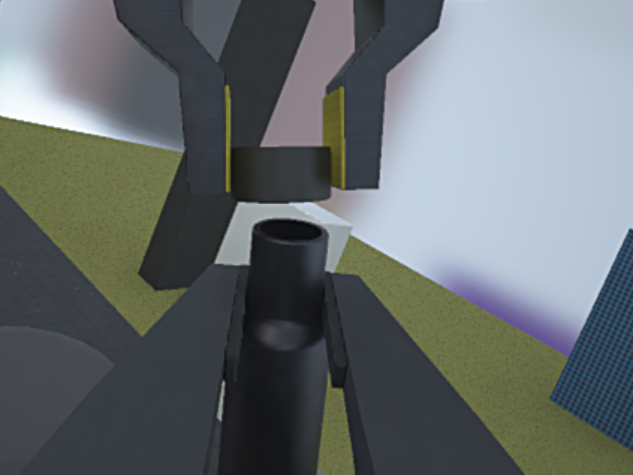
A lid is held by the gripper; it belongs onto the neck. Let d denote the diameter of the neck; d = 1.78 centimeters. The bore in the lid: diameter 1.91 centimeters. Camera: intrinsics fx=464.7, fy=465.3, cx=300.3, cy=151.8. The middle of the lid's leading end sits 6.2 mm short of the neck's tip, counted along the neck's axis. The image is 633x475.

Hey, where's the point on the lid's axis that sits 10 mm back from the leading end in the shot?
[280, 155]
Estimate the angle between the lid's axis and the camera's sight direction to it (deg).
84
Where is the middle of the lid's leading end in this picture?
[281, 198]
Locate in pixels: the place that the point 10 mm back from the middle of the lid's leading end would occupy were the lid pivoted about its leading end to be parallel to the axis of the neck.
[285, 156]
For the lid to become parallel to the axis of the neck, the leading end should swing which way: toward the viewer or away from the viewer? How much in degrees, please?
9° away
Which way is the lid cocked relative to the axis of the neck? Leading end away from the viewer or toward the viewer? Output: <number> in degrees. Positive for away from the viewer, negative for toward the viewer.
-9
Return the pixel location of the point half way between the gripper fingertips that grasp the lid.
[281, 187]
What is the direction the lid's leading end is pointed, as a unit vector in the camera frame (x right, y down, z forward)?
[0.01, 1.00, 0.00]
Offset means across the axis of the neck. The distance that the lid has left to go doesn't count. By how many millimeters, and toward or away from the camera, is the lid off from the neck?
4 mm away from the camera.
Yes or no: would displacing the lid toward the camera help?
Yes
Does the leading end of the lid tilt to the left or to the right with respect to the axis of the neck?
right
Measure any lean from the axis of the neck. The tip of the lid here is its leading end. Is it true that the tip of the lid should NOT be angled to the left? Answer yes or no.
no
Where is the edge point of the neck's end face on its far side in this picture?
[291, 218]
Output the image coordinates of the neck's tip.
[290, 229]
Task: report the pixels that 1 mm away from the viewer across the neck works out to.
1.4
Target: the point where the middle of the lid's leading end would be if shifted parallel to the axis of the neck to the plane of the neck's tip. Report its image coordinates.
[278, 223]
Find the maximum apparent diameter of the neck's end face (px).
77
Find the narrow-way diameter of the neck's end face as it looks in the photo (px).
25
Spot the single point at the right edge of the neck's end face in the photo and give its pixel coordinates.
[329, 233]
